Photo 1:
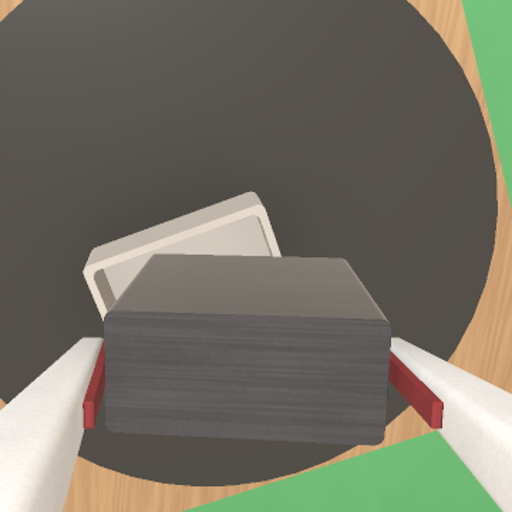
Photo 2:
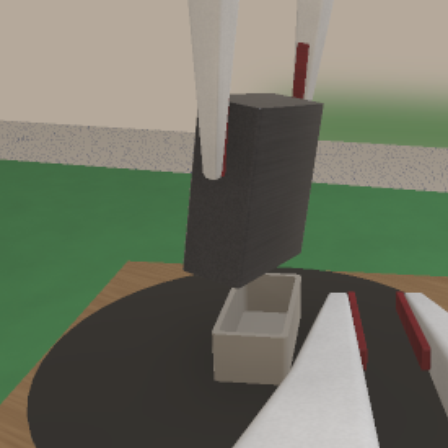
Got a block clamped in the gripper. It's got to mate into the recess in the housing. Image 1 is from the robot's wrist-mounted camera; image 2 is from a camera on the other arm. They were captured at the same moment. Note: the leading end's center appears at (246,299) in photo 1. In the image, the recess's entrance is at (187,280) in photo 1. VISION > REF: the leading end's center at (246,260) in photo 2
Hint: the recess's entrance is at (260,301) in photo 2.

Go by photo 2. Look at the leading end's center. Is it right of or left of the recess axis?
Left

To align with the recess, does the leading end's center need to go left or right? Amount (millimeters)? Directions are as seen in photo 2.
Right, 6.1 mm

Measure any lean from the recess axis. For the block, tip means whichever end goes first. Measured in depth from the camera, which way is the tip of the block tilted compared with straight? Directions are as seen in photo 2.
Toward the camera

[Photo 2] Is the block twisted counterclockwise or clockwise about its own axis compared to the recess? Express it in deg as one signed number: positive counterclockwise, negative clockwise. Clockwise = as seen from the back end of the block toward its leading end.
-20

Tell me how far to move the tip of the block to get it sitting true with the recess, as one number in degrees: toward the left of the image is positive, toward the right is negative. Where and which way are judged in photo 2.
-8°

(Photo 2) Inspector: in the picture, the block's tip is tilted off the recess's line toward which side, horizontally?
Left

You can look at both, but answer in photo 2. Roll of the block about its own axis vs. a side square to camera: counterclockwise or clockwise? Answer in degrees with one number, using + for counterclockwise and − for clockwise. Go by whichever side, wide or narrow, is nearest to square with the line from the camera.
-28

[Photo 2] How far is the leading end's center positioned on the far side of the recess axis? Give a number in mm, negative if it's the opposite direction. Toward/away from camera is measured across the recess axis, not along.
-16.0
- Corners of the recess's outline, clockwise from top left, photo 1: (91,272), (258,212), (284,288), (121,344)
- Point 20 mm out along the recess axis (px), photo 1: (189,299)
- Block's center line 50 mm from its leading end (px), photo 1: (244,350)
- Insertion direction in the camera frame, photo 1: [0.00, -0.29, 0.96]
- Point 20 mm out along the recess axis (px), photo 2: (260,262)
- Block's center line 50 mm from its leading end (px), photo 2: (260,146)
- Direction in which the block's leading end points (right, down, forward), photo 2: [-0.15, 0.94, 0.30]
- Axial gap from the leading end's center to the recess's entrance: 28.0 mm
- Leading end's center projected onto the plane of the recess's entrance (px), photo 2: (247,318)
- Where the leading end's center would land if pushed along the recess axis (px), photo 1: (238,272)
